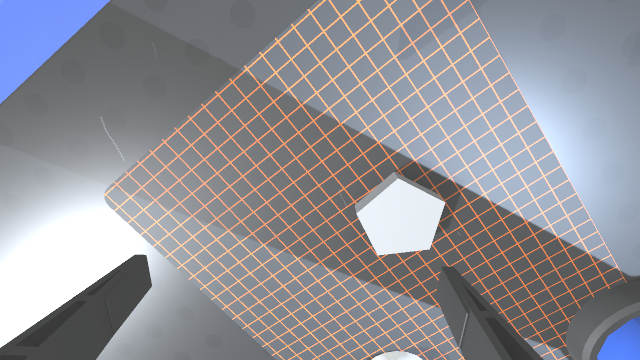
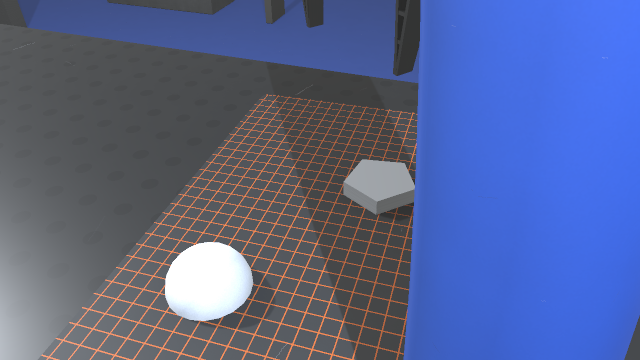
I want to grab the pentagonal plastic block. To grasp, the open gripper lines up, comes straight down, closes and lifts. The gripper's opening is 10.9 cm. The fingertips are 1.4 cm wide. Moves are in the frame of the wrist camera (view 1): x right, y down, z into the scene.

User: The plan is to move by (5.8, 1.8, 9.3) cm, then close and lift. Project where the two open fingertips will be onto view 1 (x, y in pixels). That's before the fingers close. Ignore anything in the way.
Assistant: (310, 258) and (474, 264)

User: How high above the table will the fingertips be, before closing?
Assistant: 1.2 cm

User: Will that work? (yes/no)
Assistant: no

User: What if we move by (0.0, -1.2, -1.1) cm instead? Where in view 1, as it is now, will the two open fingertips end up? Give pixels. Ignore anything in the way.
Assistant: (133, 244) and (449, 256)

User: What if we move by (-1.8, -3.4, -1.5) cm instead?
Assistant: (72, 181) and (401, 193)

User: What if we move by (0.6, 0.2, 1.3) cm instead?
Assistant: (179, 266) and (440, 276)

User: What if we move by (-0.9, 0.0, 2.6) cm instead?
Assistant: (159, 254) and (397, 264)
